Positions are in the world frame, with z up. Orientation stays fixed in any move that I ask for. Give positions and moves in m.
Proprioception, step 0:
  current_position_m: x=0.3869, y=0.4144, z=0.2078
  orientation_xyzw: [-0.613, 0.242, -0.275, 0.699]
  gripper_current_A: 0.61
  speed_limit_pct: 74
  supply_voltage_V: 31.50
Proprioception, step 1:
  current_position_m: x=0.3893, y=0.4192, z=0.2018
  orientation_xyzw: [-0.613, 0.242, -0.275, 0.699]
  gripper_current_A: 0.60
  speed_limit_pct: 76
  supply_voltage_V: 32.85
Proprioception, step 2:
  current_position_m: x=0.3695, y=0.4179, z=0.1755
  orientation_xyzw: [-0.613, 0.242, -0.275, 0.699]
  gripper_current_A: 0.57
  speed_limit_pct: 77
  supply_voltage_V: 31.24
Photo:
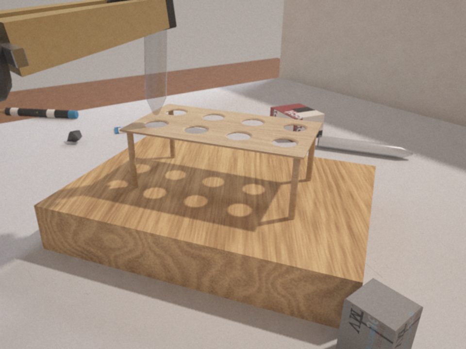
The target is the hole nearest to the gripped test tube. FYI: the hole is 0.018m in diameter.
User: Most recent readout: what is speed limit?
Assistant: 77%
